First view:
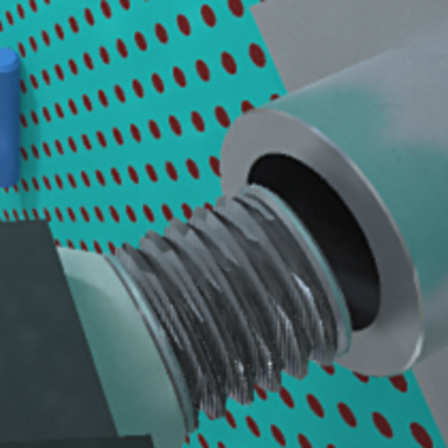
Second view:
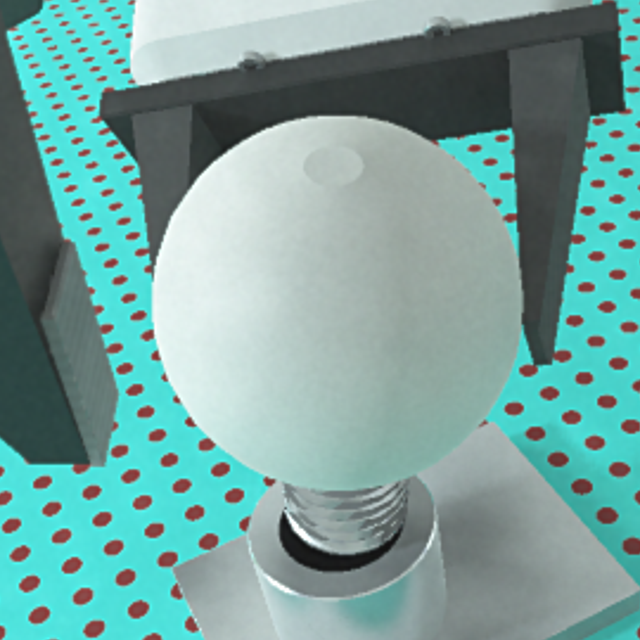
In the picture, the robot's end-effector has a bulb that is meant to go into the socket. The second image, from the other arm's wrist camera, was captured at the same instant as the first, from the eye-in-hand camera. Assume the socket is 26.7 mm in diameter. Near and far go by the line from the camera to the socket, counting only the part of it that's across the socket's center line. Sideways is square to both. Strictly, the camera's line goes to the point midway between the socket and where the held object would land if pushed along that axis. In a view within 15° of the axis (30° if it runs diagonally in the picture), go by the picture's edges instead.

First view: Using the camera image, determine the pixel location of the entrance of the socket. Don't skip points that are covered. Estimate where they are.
(308, 240)
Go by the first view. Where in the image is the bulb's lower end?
(297, 265)
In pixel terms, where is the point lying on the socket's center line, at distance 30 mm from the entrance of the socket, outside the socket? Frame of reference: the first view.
(137, 326)
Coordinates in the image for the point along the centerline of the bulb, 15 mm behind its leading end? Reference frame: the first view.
(205, 310)
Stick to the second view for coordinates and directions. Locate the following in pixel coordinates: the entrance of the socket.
(341, 521)
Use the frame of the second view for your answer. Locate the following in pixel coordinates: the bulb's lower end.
(346, 503)
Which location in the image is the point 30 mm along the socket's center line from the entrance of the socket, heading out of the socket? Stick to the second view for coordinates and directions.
(317, 419)
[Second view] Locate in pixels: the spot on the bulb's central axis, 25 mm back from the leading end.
(344, 433)
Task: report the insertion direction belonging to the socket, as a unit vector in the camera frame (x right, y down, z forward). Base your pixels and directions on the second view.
[0.12, 0.68, 0.72]
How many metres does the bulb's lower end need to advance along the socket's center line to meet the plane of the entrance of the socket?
0.0038 m
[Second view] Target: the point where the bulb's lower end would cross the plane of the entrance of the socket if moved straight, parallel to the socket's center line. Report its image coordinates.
(349, 515)
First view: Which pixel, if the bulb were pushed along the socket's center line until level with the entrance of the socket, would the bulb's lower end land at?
(317, 255)
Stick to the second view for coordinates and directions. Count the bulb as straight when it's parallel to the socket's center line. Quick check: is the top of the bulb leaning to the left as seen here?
No.
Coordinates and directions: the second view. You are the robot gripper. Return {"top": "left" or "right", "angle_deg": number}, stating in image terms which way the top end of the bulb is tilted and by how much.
{"top": "right", "angle_deg": 5}
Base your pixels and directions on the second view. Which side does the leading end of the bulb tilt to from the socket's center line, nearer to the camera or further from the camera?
Further
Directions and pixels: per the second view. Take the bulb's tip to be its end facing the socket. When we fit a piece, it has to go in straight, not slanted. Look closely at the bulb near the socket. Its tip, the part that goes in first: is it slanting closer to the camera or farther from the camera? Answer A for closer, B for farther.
B
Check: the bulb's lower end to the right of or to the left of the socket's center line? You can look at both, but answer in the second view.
Right
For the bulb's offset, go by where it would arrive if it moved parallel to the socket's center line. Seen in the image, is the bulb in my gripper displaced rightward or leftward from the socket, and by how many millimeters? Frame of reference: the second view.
Rightward, 2.0 mm
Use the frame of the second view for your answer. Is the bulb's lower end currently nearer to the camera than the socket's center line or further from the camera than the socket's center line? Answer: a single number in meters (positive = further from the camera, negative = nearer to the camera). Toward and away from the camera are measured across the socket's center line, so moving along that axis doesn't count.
0.0013
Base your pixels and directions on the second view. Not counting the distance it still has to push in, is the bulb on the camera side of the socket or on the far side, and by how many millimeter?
On the far side, 1.3 mm.
